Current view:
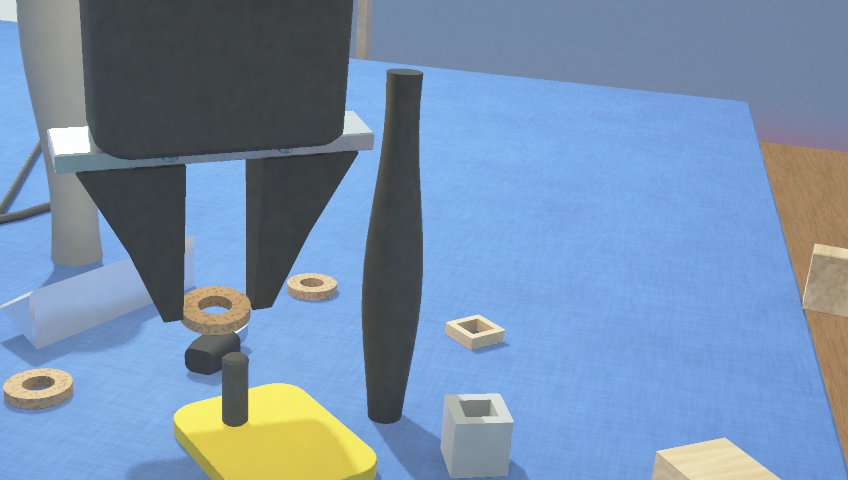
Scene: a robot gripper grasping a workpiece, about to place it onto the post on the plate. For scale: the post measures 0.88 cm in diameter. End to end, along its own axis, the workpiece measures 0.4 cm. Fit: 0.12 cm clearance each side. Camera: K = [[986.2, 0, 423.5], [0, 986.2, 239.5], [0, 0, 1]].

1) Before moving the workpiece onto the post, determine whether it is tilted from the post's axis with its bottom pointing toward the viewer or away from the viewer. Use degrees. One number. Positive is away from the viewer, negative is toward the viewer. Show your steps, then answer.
If it were straight, the workpiece would be seen about 66° from end-on
It's seen about 56° from end-on
Its top leans 66 - 56 = 10° toward the viewer, so its bottom points away from the viewer
So: 10
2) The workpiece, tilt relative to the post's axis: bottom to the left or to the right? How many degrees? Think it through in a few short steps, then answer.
Bottom at [215, 315]
10 mm back along its center line: [215, 290]
If it were straight, that would be at [215, 288]
The difference has a component of 0.4 px to the right
At about 3.09 px/mm, that's 0.4 / 3.09 = 0.1 mm
Its top leans asin(0.1 / 10) = 1° that way, so its bottom points to the left
So: 1 degree left
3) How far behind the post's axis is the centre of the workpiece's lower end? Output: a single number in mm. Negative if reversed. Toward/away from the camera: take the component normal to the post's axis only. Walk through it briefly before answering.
Bottom at [215, 315], post at [235, 356]
Gap along the axis ≈ 10.9 mm
Pushed straight on, it lands at [215, 345]
Its miss has a component of 11.8 px away from the viewer
Scale that way ≈ 1.31 px/mm
Offset = 11.8 / 1.31 = 9.0 mm
So: 9.0
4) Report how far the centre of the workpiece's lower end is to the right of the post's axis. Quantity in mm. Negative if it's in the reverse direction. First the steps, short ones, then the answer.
Bottom at [215, 315], post at [235, 356]
Gap along the axis ≈ 10.9 mm
Pushed straight on, it lands at [215, 345]
Its miss has a component of 20.0 px to the left
Scale that way ≈ 3.04 px/mm
Offset = 20.0 / 3.04 = 6.6 mm
So: -6.6
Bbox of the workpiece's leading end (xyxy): [179, 296, 250, 335]
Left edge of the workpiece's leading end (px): [179, 315]
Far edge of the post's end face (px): [235, 351]
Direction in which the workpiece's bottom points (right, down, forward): [-0.11, 0.87, 0.48]
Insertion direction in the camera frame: [-0.07, 0.94, 0.33]
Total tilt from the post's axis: 10 degrees
